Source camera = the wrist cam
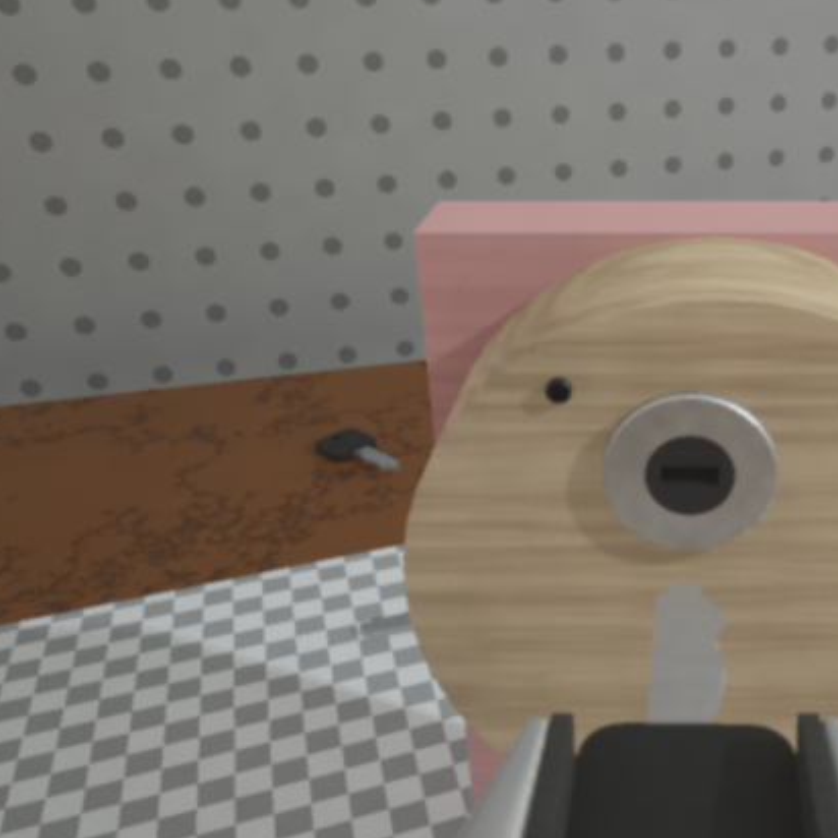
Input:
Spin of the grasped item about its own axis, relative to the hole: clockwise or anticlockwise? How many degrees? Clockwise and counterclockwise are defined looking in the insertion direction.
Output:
0.0 deg
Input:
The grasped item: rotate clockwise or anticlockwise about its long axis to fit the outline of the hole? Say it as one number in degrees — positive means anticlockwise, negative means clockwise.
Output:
0.0
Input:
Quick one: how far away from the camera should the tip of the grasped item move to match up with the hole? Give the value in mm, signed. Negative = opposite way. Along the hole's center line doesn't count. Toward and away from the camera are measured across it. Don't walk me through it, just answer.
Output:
2
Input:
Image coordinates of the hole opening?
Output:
(690, 476)
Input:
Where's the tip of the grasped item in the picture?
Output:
(690, 591)
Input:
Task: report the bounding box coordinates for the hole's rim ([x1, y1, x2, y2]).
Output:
[660, 466, 719, 485]
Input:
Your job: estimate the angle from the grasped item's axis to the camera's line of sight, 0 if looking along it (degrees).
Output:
35.5
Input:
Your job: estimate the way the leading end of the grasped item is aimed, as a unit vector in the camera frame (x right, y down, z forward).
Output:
[0.02, -0.39, 0.92]
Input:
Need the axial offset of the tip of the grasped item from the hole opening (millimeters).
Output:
35
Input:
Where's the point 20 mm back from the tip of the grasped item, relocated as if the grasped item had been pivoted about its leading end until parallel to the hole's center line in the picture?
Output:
(691, 696)
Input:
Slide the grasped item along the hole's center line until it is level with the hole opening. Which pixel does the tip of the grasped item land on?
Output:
(689, 462)
